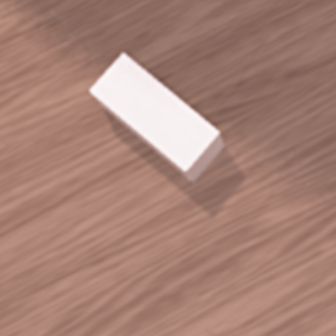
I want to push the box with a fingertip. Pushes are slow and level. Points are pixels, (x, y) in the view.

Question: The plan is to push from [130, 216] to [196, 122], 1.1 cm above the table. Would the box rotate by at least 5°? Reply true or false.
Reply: true
